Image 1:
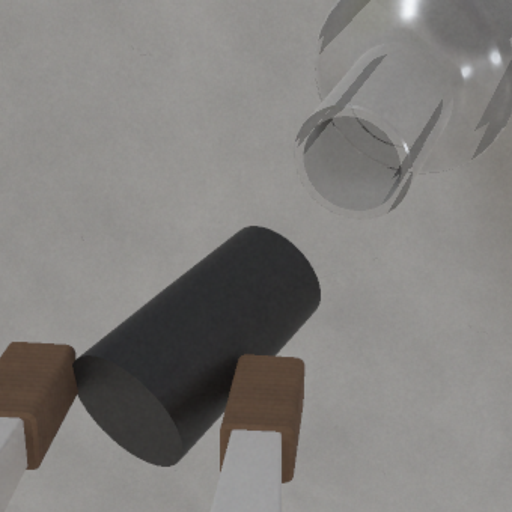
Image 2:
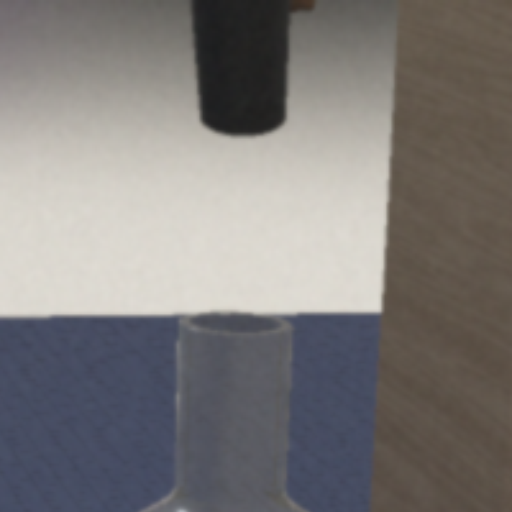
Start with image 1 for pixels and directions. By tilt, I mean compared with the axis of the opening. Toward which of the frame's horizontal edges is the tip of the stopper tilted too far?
Toward the top edge
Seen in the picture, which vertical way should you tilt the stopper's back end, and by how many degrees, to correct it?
Up, 9°
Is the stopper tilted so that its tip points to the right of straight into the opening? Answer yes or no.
yes
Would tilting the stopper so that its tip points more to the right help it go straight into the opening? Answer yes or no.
no
